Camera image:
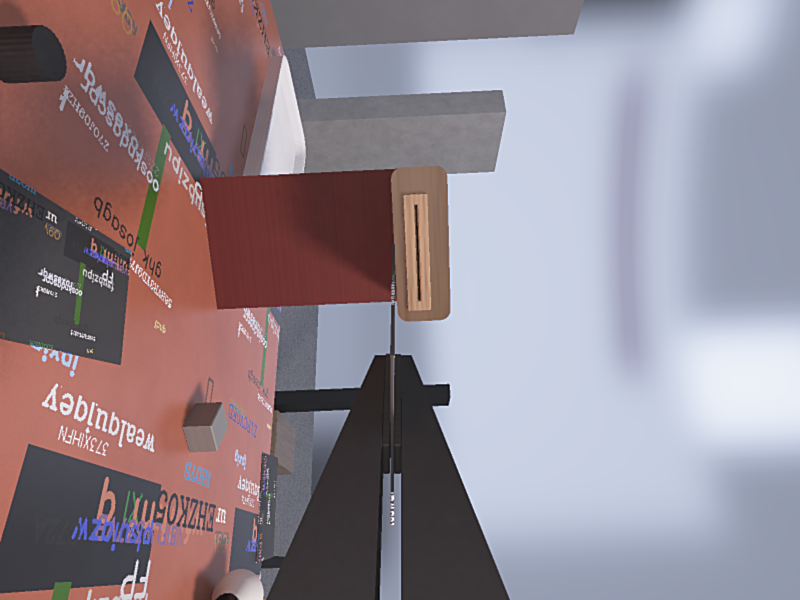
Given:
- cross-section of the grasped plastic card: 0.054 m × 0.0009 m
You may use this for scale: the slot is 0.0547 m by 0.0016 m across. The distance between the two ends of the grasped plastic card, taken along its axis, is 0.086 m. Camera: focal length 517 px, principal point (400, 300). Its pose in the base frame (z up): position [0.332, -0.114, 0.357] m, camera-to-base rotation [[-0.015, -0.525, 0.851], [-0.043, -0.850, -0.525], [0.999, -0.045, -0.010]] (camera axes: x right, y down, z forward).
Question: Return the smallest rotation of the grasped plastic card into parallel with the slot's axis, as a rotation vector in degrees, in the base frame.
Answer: [0, 0, -11]
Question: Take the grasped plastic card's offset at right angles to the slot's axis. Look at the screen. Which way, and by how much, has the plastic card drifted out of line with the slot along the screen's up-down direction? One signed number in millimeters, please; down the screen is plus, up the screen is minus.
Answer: +9.5 mm
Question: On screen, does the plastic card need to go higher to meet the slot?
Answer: Yes
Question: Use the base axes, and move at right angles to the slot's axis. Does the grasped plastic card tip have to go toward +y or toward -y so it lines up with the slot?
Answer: +y
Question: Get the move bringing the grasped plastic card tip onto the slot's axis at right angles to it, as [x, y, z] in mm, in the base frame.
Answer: [2.8, 8.5, 12.8]
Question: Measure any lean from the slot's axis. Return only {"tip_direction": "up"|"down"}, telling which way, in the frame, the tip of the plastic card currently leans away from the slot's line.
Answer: {"tip_direction": "up"}
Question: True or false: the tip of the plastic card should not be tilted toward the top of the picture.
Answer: True
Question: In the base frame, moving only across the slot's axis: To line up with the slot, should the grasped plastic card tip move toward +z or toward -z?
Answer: +z
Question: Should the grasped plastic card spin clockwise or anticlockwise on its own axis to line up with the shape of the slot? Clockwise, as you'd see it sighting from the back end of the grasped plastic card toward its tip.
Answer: anticlockwise
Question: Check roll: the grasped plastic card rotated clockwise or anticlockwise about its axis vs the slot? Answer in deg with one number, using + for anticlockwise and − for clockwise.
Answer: -3
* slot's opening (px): (417, 253)
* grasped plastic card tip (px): (393, 307)
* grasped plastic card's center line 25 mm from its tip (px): (393, 335)
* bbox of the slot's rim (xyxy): [414, 206, 420, 299]
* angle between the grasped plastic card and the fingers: 11°
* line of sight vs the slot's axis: 8°
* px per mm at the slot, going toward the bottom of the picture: 1.8
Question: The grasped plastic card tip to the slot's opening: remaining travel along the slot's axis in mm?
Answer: Can't tell exactly when looking along the axis: roughly 83 to 113 mm. A side view would help.
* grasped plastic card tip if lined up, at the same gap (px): (424, 284)
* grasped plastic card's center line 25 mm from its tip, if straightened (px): (393, 324)
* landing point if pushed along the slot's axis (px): (395, 270)
